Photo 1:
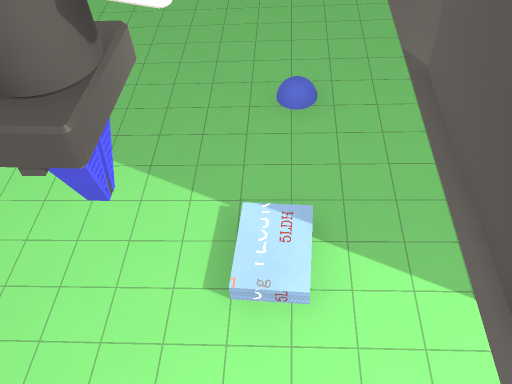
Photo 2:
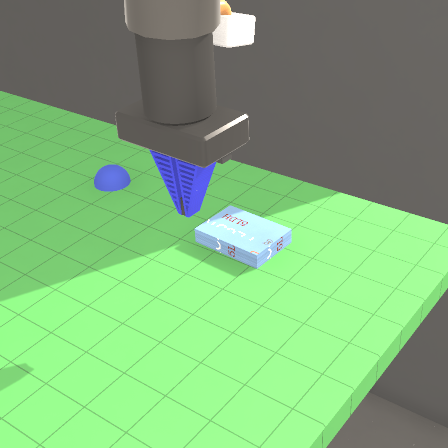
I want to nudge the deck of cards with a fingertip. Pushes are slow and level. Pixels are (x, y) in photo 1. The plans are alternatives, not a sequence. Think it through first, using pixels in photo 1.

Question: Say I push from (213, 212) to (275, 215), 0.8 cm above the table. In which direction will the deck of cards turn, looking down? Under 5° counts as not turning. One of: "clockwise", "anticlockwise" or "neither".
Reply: Center of mass: (274, 250)
Looking along the push, its line passes 3.7 cm left of the center of mass.
Pushing on the left turns it clockwise.
Answer: clockwise

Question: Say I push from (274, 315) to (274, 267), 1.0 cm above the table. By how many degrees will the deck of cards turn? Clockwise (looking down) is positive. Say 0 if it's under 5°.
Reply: Center of mass: (274, 250)
The line of the push goes through the center of mass.
That leaves almost no lever to turn it.
Answer: 0

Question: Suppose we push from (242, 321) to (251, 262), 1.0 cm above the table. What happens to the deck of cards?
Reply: Center of mass: (274, 250)
Looking along the push, its line passes 1.7 cm left of the center of mass.
Pushing on the left turns it clockwise.
Answer: It slides, and turns clockwise by about 10° (seen from above).
